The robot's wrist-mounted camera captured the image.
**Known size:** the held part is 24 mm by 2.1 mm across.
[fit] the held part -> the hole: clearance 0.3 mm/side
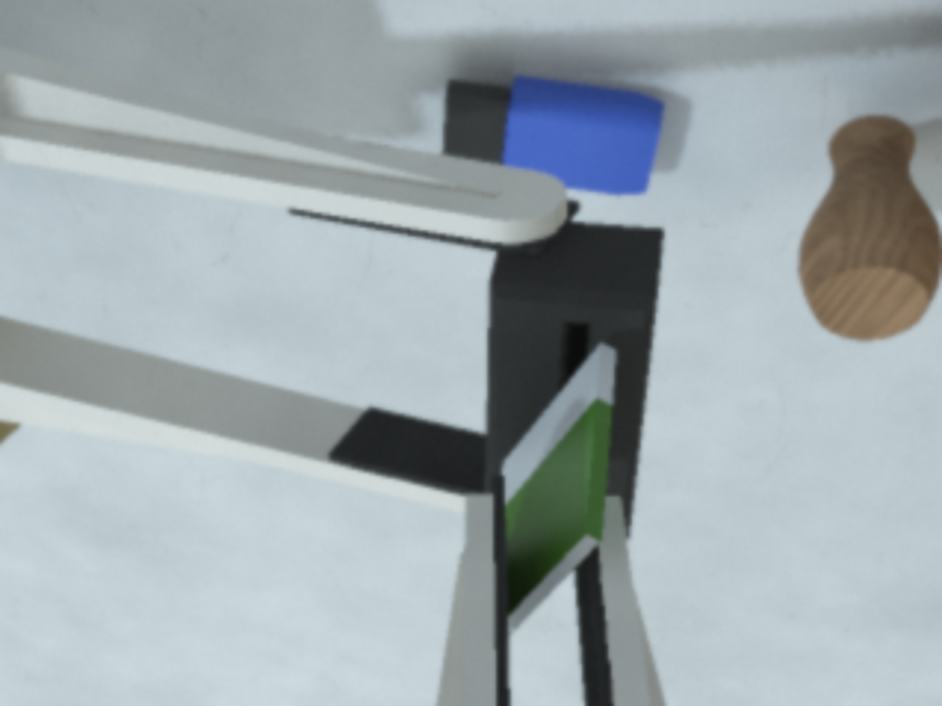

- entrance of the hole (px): (572, 406)
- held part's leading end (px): (557, 407)
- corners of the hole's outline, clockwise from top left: (567, 325), (589, 327), (577, 479), (557, 477)
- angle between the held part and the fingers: 8°
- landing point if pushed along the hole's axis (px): (558, 400)
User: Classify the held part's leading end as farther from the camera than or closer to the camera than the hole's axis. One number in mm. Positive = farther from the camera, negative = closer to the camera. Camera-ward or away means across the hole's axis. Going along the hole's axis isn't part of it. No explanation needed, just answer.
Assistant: -0.5
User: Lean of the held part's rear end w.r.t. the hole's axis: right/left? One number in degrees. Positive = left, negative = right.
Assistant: -2
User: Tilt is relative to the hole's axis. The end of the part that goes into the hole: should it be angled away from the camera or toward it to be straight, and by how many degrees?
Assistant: Away from the camera, 3°
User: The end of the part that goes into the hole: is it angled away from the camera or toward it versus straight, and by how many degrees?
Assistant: Toward the camera, 3°
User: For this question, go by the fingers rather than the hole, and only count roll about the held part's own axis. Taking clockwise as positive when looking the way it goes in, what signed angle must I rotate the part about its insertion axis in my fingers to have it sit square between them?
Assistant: -28°
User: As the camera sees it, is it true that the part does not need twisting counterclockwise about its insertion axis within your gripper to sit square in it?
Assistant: No
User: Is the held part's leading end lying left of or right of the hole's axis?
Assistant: left
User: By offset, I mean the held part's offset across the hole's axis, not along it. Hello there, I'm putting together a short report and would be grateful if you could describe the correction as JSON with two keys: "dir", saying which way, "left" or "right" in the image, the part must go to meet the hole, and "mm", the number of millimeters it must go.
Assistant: {"dir": "right", "mm": 1.9}
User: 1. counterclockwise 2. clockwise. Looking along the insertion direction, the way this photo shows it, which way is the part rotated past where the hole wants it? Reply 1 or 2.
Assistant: 2
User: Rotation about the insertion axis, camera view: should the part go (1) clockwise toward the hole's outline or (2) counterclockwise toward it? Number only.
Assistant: 2
